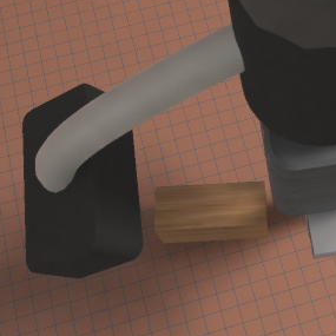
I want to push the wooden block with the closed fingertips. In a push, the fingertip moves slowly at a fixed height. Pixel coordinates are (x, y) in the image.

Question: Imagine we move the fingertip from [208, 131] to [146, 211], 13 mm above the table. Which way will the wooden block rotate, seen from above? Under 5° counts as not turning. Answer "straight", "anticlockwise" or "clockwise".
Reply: anticlockwise

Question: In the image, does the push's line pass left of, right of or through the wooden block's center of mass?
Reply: Left of it

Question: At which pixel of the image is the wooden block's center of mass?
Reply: [213, 212]

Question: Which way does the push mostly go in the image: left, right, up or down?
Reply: down
